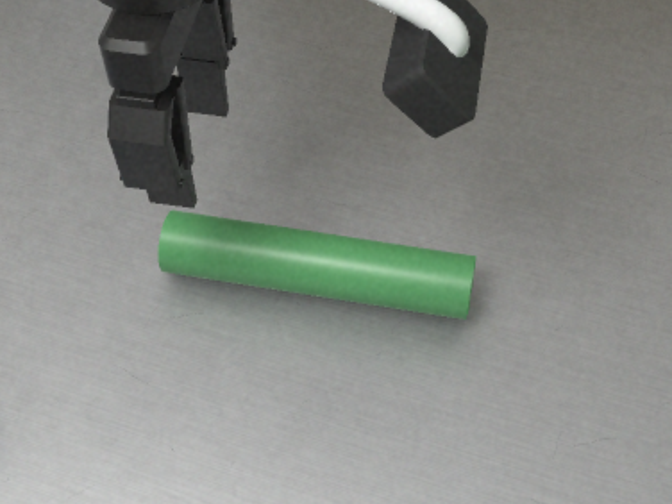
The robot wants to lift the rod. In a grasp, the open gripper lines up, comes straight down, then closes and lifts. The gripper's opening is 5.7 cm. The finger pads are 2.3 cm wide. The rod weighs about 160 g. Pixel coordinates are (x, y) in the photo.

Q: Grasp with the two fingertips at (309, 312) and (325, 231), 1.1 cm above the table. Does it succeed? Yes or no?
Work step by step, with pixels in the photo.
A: Way in: clear.
The fingers overlap it by 2.5 cm from their tips.
Width at the pads: 3.6 cm
Once gripped, the pads press on it head-on.
Weight: about 160 g
Center of mass: (317, 264), 0.1 cm horizontally from the middle of where it's gripped
The pads can hold that.
Answer: Yes
